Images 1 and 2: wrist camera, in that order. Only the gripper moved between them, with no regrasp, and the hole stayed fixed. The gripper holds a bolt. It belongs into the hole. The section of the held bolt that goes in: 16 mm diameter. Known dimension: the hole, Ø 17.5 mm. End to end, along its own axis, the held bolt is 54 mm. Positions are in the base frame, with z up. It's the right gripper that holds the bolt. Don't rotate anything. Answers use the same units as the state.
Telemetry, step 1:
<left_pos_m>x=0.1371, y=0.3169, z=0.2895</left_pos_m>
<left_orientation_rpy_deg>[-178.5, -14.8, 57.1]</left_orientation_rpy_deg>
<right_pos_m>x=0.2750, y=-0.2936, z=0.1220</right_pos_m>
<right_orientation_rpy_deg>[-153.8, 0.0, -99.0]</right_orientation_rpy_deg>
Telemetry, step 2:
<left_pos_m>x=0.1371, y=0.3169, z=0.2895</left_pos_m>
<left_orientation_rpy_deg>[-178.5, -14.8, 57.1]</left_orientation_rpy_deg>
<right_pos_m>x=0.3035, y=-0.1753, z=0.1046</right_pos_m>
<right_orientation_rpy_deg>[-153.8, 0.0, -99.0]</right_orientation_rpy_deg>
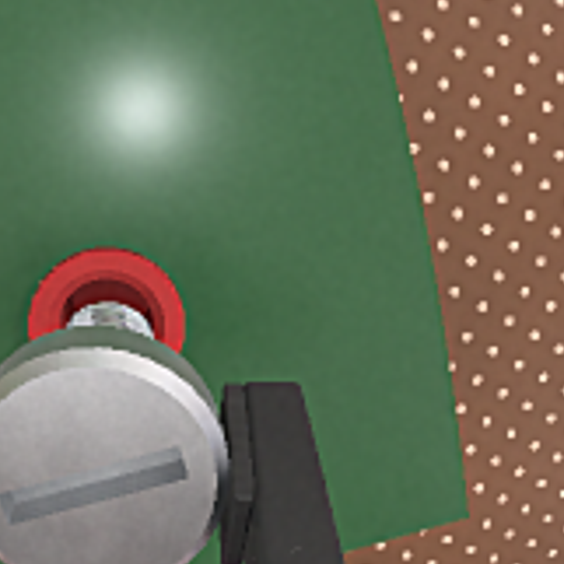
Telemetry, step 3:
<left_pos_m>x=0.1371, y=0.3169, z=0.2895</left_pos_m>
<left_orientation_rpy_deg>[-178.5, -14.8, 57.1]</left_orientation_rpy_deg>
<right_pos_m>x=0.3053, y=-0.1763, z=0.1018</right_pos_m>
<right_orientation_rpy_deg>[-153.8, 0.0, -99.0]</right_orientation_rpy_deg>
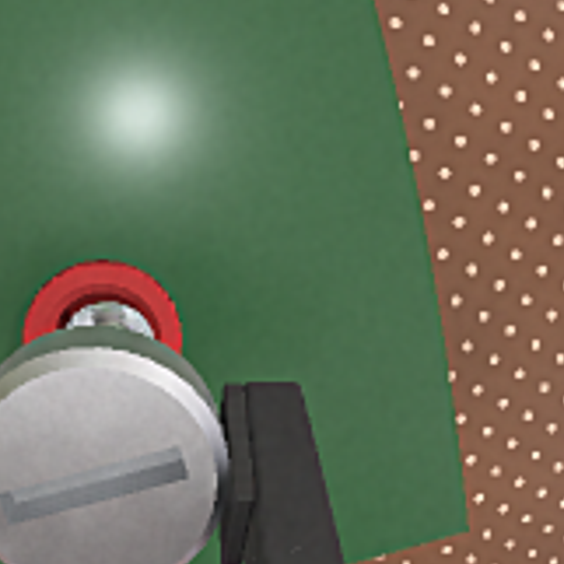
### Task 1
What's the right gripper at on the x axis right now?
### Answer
0.3053

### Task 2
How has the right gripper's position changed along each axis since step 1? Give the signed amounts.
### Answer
x=0.0303, y=0.1173, z=-0.0202
